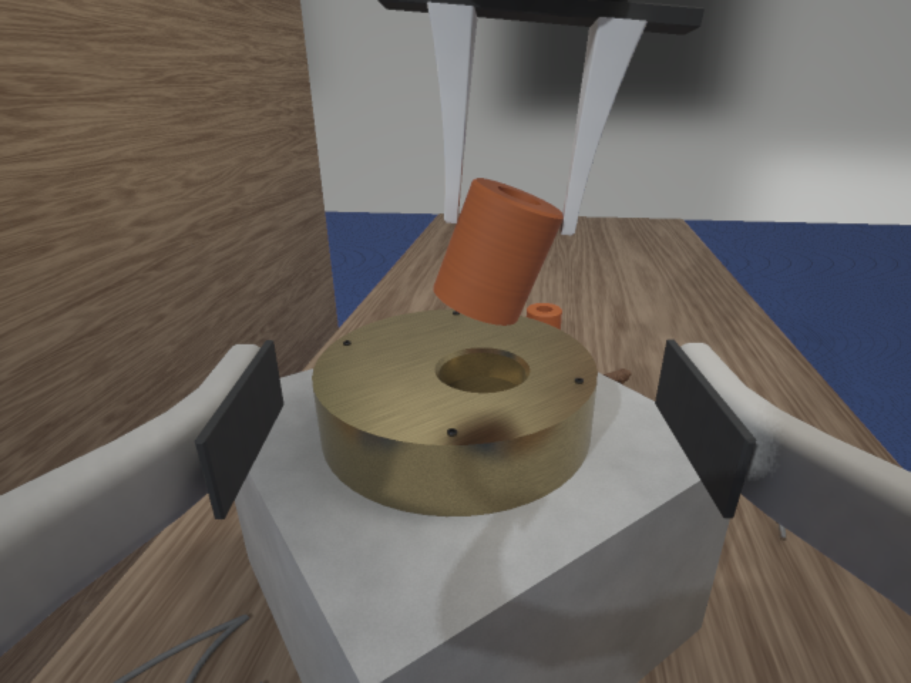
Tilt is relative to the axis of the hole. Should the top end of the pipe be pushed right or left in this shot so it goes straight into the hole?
Left.
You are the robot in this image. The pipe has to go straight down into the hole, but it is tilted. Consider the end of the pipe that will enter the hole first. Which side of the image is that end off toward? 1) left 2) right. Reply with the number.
1
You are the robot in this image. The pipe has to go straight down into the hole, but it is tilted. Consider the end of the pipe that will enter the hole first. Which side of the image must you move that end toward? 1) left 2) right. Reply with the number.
2
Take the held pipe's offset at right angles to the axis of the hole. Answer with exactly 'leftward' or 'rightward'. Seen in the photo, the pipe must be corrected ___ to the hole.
rightward
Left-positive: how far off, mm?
3 mm
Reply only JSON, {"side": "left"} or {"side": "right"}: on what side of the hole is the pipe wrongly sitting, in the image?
{"side": "left"}
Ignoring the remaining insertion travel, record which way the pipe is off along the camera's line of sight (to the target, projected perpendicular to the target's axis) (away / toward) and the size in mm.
Toward, 7 mm
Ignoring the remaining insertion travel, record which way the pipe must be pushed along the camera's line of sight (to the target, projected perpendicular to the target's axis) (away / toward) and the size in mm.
Away, 7 mm
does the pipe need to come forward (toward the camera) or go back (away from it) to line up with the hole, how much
back, 7 mm
